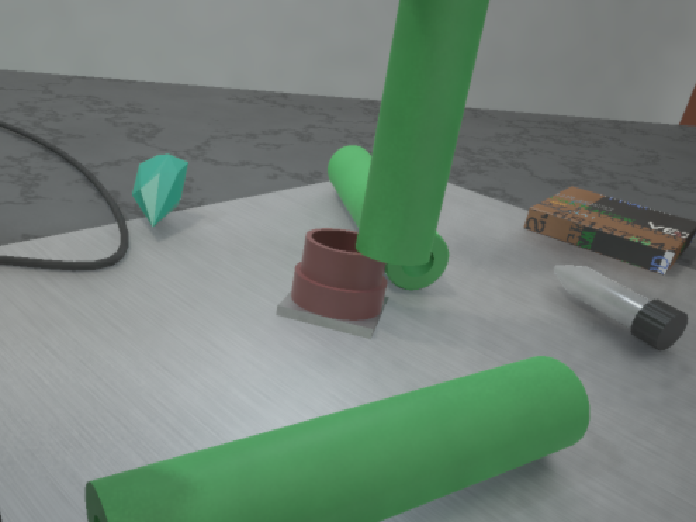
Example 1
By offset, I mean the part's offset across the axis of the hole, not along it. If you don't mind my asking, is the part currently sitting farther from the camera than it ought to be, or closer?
closer

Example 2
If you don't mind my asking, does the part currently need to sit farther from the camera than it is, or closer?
farther

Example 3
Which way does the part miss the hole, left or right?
right

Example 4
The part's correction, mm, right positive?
-15.8 mm
